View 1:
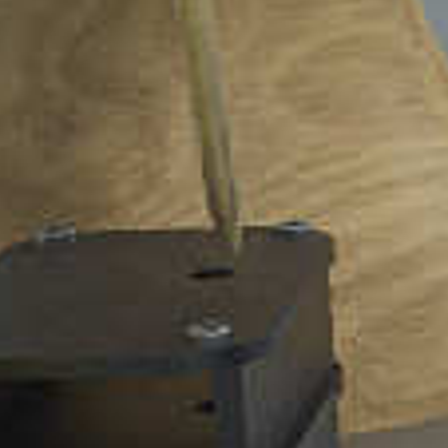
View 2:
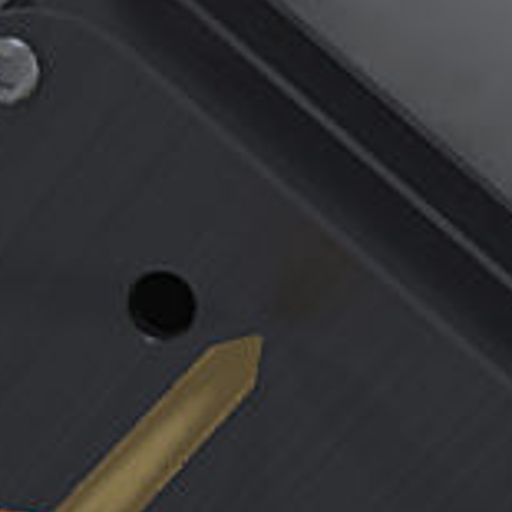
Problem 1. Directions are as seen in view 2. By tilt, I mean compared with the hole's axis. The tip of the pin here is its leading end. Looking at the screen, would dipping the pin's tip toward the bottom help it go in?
Yes
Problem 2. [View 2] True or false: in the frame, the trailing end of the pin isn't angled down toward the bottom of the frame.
False
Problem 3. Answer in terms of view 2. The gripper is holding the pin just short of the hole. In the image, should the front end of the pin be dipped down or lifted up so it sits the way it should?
down
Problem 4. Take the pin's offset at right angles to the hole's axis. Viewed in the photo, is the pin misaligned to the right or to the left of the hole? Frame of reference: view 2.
Right
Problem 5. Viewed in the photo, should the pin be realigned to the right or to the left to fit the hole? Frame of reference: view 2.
Left
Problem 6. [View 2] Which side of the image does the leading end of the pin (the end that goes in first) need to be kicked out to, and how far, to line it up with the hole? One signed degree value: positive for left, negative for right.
4°
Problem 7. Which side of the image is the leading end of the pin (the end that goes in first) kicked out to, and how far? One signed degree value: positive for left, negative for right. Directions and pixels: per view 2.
-4°
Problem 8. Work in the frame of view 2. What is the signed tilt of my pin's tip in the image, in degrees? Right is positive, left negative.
4°
